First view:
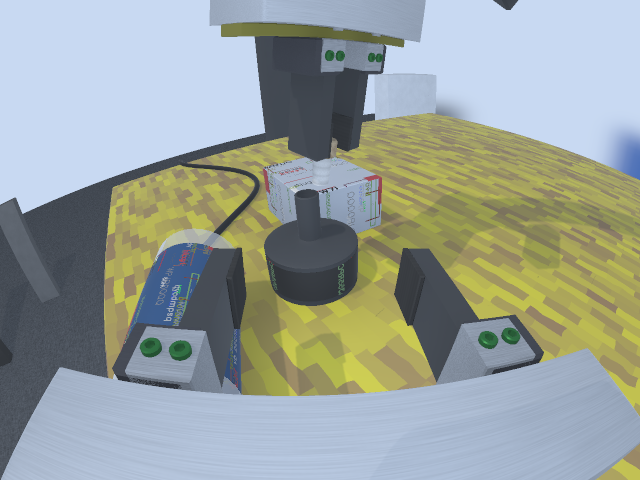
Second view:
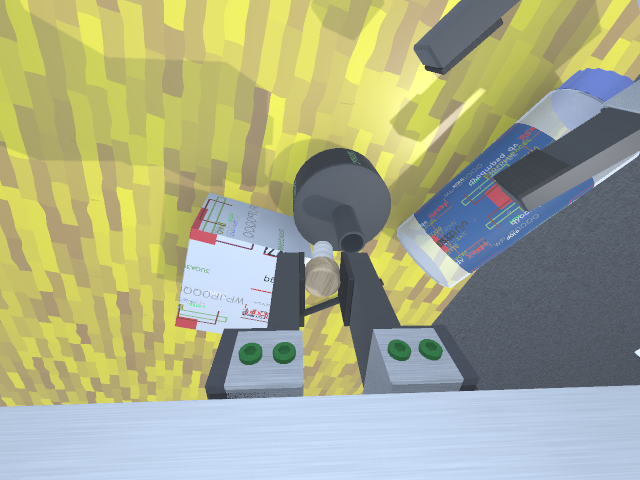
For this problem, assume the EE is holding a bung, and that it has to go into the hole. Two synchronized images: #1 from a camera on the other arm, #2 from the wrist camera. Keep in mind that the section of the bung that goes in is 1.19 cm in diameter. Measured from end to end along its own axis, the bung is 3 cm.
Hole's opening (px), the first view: (306, 193)
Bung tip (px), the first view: (320, 183)
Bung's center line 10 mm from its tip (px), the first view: (321, 168)
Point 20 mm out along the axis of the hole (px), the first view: (303, 162)
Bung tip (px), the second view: (322, 249)
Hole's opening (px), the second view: (352, 243)
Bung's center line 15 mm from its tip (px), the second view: (322, 265)
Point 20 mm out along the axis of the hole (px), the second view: (359, 267)
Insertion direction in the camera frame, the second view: [-0.08, -0.59, 0.81]
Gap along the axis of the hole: 0.9 mm
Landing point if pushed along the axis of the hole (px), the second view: (322, 248)
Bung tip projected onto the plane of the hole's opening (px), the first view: (320, 184)
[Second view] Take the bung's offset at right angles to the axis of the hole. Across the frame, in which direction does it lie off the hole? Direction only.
left
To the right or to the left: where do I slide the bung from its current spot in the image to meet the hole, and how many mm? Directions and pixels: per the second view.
To the right, 16.1 mm
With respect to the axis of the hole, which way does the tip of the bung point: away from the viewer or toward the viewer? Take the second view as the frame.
Away
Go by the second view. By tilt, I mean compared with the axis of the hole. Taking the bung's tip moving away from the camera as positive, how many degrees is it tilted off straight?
7°
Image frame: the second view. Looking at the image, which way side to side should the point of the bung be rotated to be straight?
Left
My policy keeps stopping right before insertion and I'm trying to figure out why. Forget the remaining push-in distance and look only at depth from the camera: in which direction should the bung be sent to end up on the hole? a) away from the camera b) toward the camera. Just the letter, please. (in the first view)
b
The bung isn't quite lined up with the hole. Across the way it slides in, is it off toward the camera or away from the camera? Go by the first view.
away
